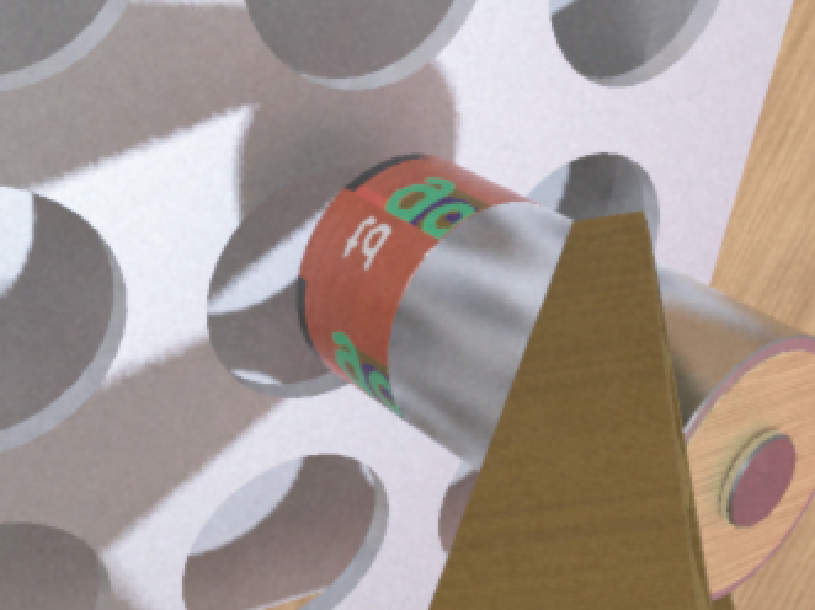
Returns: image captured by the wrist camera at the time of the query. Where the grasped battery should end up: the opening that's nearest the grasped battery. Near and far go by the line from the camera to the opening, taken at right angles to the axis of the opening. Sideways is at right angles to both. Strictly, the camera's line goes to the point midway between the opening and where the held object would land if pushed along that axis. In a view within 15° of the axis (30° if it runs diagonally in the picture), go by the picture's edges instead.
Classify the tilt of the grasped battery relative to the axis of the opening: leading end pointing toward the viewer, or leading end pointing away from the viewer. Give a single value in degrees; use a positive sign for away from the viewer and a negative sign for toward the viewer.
0

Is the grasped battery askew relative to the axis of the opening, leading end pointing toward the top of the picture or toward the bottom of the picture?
Down

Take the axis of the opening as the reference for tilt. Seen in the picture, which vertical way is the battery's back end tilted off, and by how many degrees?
Up, 6°

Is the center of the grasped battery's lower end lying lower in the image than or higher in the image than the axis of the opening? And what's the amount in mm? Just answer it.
6.5 mm higher

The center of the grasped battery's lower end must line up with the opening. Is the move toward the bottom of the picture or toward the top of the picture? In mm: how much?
6.5 mm down
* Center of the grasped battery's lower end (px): [397, 269]
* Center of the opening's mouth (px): [327, 287]
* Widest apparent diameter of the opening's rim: 257 px
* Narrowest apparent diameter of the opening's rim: 197 px
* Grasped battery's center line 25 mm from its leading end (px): [554, 361]
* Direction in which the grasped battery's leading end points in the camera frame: [-0.70, -0.42, 0.58]
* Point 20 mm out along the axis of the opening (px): [424, 372]
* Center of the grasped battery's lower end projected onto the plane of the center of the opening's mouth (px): [356, 236]
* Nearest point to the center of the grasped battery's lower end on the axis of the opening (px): [366, 321]
